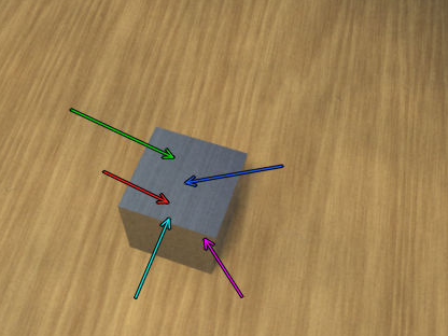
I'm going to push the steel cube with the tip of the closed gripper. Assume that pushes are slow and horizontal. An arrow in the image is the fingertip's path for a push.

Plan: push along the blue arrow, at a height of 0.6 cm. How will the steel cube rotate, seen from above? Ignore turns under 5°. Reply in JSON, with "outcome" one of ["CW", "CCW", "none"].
{"outcome": "CCW"}

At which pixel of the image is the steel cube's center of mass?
[184, 203]

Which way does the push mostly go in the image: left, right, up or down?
left
